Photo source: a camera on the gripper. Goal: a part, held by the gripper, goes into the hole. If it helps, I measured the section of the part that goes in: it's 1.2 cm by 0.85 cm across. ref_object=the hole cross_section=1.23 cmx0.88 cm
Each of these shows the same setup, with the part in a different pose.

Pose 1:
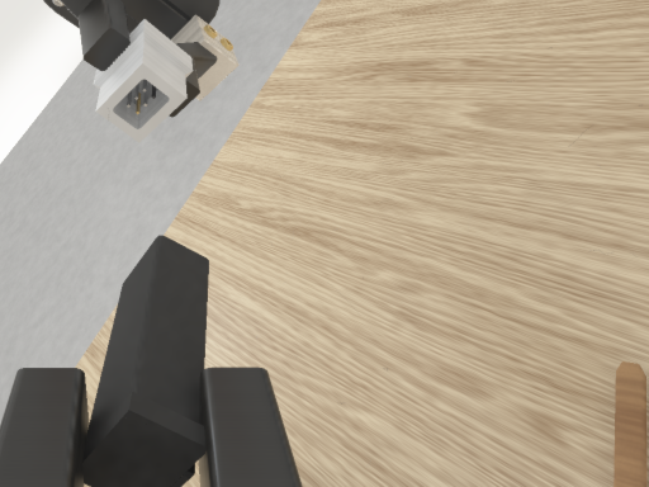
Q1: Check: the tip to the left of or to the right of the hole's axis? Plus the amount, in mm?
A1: 5.4 mm right
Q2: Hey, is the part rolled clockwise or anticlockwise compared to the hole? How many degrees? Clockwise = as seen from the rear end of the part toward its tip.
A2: 13° anticlockwise
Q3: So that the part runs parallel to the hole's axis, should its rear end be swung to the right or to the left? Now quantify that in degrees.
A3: 6° right
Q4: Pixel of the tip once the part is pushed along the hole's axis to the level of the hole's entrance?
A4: (164, 78)
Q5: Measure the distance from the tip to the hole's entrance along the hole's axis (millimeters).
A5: 59.7

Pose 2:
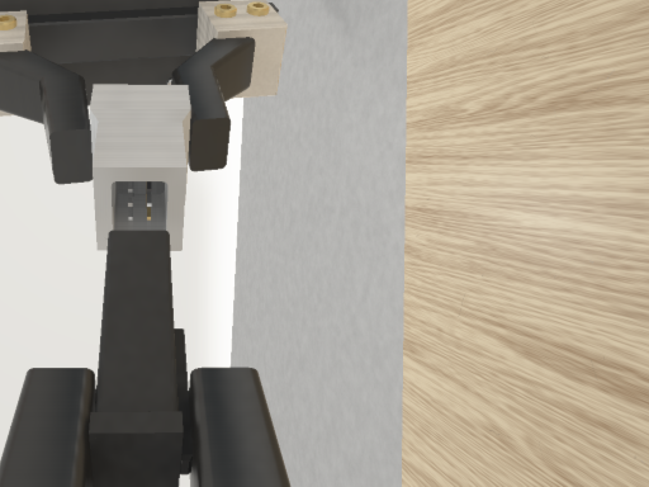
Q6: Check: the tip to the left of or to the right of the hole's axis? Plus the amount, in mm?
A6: 0.0 mm
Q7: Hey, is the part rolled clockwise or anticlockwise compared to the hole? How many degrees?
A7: 0°
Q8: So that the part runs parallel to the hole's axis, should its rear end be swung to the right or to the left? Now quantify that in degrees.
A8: 0°
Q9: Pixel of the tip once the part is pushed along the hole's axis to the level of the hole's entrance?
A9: (139, 211)
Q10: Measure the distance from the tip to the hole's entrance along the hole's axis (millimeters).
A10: 9.8

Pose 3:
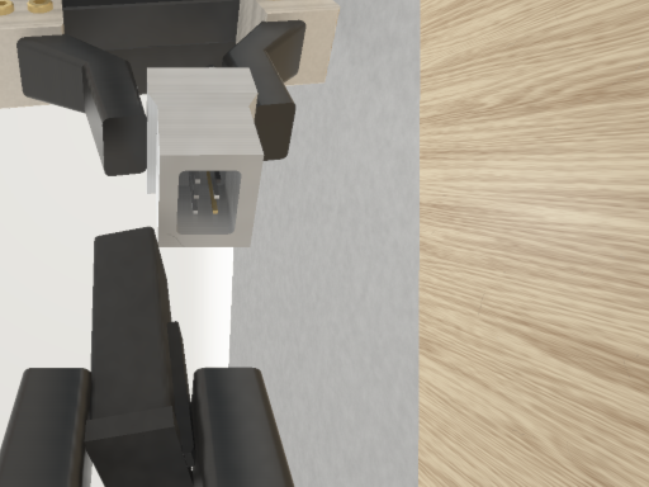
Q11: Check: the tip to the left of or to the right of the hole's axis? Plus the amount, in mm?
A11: 11.5 mm left
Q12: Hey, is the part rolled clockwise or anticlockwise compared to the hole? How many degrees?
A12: 11° anticlockwise
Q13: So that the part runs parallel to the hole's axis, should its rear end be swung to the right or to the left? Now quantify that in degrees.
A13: 3° left
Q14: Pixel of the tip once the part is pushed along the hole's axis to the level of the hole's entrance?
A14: (132, 236)
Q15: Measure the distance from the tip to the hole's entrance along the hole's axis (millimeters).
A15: 4.4
